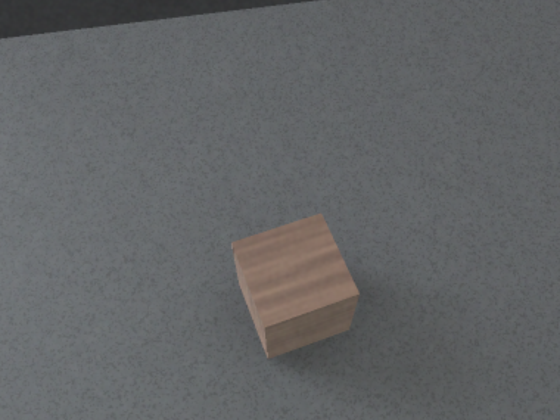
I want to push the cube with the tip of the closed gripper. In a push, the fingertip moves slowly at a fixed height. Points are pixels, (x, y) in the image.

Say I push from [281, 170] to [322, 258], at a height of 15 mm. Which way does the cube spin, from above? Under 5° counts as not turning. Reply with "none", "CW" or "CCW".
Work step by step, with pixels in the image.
In the image, it goes mostly down.
The center of mass is at [293, 288]. Projected to the push's height, it's at [293, 293].
The push's line passes right of the center of mass.
Pushing down, right of the center of mass, turns it clockwise.
Answer: CW
